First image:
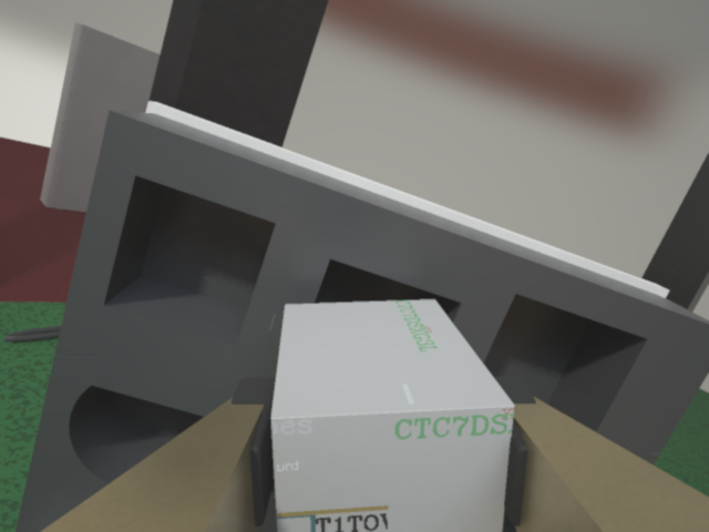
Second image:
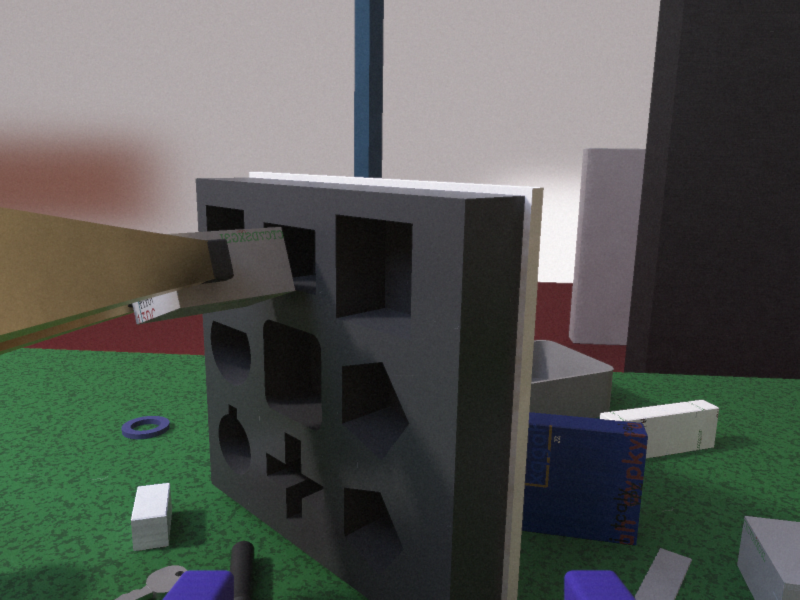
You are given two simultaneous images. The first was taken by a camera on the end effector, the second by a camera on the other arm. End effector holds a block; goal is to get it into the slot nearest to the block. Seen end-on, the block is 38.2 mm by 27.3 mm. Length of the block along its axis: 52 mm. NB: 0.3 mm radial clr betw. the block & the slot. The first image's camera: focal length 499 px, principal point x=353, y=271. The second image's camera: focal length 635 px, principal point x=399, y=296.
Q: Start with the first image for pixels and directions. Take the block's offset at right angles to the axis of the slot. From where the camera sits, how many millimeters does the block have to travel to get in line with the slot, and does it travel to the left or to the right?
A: 6.2 mm, to the right

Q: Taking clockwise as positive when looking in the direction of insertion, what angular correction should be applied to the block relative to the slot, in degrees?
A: 20.1°

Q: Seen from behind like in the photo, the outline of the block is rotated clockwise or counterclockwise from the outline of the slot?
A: counterclockwise

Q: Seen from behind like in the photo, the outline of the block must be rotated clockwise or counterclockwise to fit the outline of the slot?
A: clockwise

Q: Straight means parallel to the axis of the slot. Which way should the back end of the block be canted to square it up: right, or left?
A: It should be canted left.

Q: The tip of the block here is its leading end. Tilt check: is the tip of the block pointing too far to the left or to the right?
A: left

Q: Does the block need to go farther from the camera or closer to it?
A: Closer to the camera, by 1.5 mm.

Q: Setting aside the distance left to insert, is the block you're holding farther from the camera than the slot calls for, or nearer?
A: Farther

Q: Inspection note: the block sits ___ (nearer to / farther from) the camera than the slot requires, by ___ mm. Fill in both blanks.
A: Farther from, 1.5 mm
